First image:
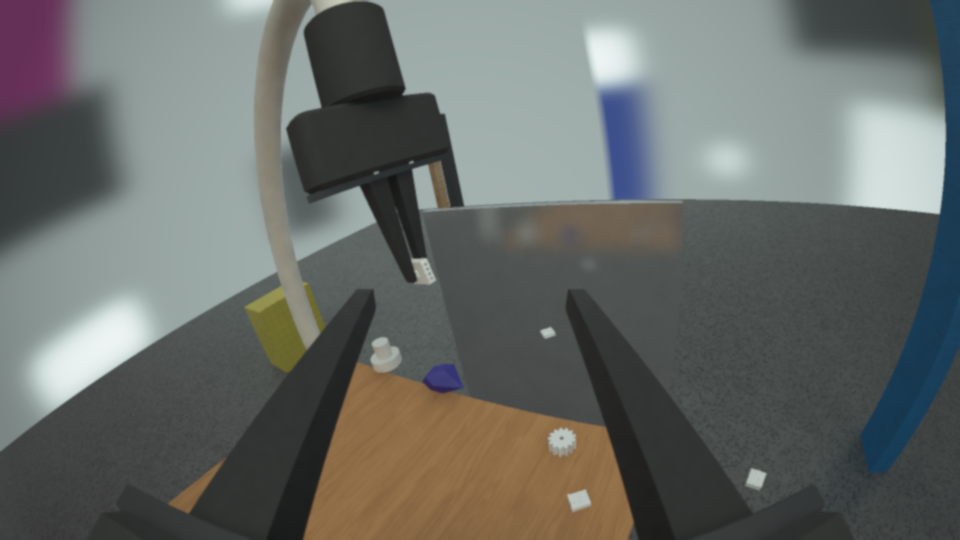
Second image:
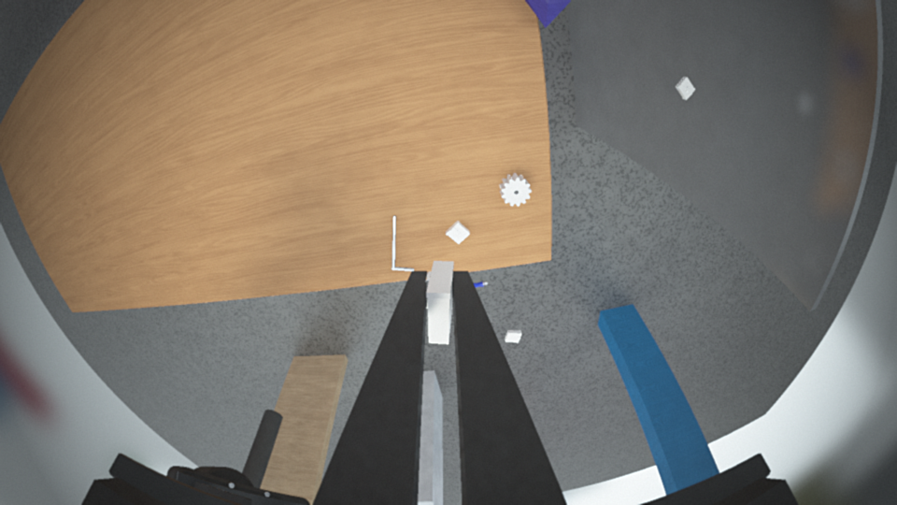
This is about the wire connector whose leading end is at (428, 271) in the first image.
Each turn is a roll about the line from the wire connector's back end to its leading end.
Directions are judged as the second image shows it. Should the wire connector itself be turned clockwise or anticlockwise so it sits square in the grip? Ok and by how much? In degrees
anticlockwise, 5°

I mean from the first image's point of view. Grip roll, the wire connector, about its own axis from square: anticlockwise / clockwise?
anticlockwise

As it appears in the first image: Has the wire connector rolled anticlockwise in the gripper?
yes
